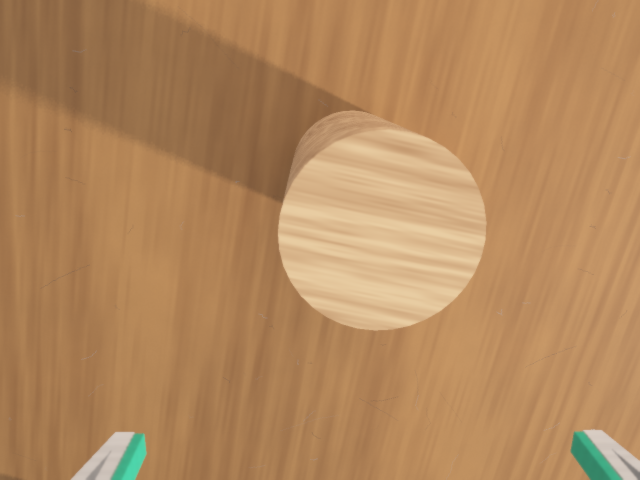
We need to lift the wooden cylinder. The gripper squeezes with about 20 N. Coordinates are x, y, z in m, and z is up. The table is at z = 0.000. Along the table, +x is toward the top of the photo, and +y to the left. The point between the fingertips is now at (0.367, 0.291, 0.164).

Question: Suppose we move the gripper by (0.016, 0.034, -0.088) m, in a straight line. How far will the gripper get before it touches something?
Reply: About 0.055 m
